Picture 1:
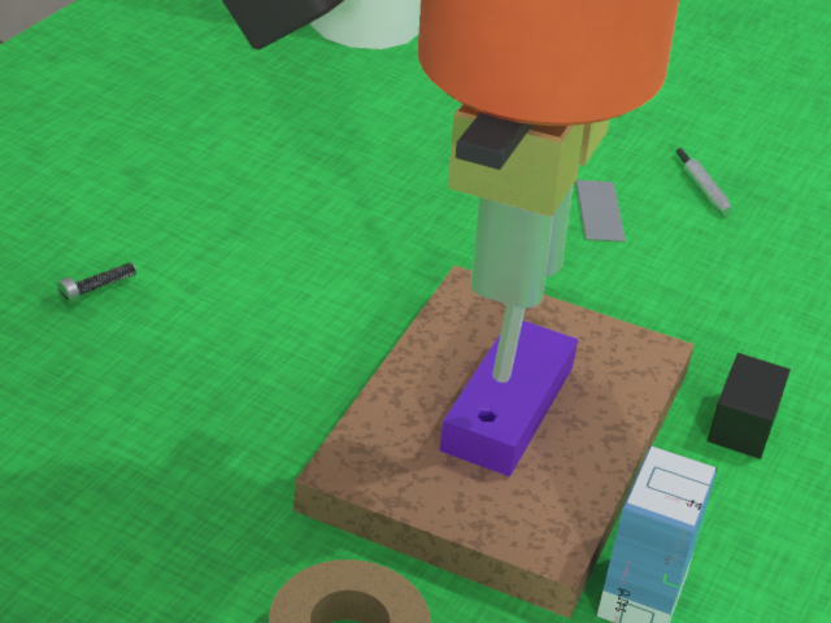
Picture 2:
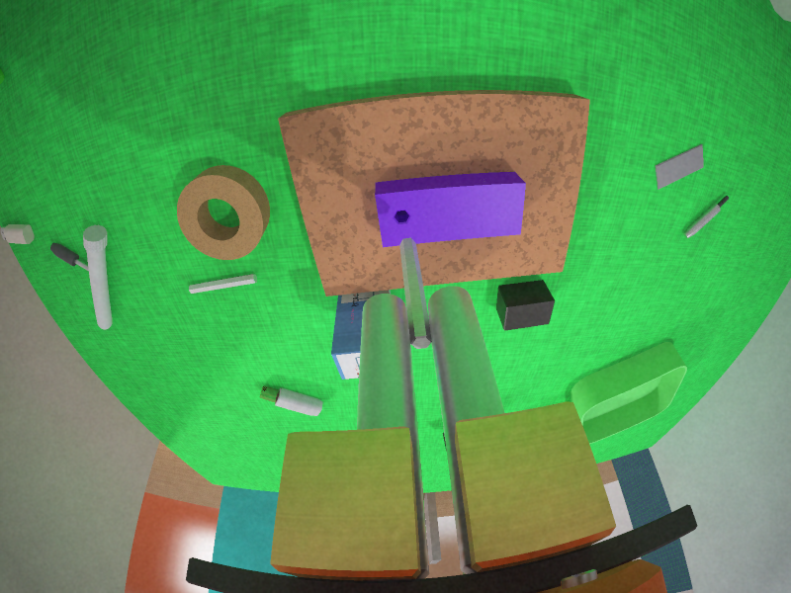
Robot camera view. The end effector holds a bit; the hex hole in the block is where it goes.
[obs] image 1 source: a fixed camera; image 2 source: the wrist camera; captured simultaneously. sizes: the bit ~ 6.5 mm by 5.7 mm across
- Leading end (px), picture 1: [501, 377]
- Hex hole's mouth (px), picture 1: [486, 414]
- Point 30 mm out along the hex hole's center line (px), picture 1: [496, 349]
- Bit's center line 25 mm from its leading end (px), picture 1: [512, 321]
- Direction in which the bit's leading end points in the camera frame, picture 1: [-0.12, 0.77, 0.63]
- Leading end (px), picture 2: [407, 243]
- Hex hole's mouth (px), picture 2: [402, 217]
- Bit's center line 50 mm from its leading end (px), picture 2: [421, 339]
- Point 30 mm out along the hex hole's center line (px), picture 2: [406, 254]
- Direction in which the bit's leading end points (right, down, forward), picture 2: [-0.05, -0.68, 0.73]
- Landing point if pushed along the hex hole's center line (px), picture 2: [404, 222]
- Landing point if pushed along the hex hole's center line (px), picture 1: [495, 415]
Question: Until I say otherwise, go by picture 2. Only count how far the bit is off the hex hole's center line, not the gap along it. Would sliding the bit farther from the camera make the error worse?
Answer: Yes
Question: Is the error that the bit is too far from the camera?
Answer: Yes
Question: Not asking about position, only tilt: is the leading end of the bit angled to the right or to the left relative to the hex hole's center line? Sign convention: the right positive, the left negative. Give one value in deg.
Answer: 0
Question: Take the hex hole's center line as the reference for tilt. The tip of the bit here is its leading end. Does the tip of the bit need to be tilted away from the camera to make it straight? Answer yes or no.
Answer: yes
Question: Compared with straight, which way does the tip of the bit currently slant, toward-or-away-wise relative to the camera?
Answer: Toward the camera
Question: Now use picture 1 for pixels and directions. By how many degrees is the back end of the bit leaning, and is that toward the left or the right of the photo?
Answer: 2°, toward the right.
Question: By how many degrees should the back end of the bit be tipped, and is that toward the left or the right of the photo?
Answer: 2°, toward the left.
